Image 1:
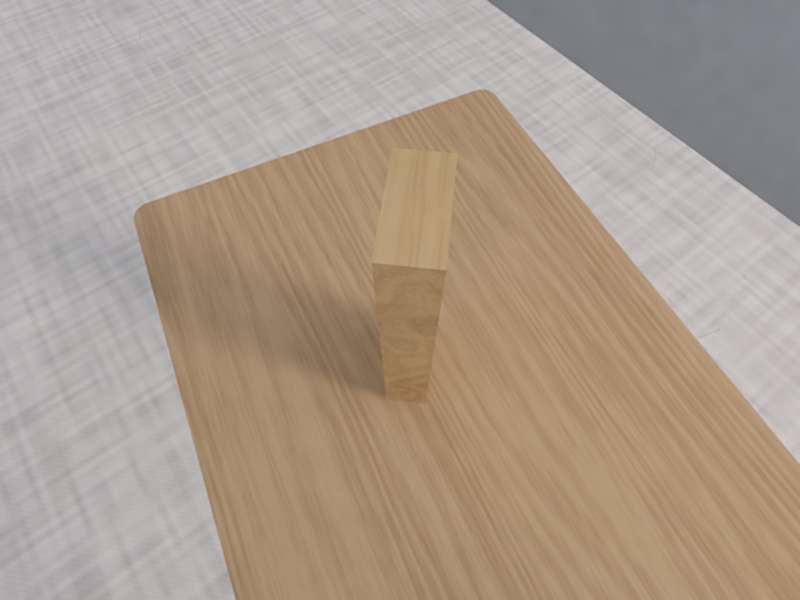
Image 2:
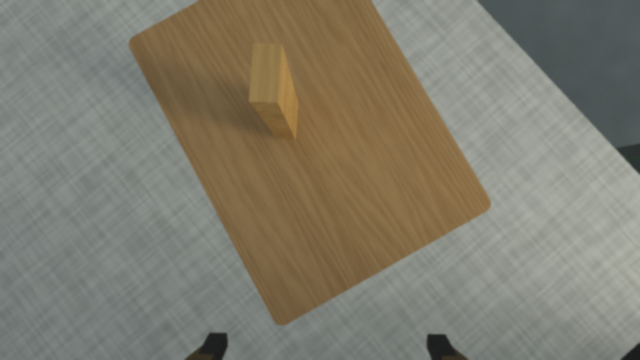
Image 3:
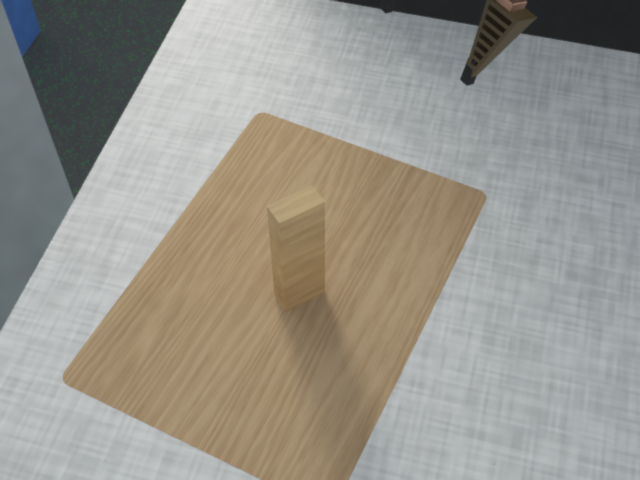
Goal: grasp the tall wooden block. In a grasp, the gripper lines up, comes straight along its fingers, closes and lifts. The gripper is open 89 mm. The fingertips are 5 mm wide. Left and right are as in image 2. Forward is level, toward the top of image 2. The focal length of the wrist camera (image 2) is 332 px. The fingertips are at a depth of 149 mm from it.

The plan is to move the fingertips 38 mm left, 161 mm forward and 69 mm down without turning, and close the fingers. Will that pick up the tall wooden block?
Yes

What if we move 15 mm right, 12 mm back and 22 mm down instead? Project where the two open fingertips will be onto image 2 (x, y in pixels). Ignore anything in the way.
[269, 346] and [443, 347]

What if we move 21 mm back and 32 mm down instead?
[244, 355] and [409, 356]
